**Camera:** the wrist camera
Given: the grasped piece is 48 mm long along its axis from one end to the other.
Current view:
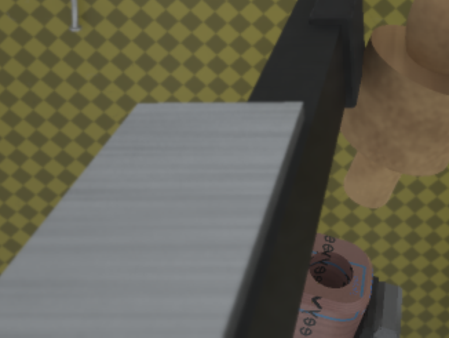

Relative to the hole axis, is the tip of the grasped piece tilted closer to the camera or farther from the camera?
Closer

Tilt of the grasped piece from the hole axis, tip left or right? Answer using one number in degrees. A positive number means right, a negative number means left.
-4

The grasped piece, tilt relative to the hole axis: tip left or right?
Left

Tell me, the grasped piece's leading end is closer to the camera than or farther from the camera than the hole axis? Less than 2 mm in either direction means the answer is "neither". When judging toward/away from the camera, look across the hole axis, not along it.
Closer

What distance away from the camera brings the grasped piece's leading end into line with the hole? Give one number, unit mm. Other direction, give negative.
5.8

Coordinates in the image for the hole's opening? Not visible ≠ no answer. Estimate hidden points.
[331, 269]

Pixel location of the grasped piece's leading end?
[365, 191]

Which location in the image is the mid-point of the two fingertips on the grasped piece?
[429, 20]

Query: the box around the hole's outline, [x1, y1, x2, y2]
[308, 251, 353, 288]

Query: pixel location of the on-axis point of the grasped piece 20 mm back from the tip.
[406, 107]

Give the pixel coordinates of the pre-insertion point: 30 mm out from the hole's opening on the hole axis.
[375, 159]

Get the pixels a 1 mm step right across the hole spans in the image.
4.7

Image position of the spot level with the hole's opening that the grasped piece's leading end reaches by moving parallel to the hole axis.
[325, 290]
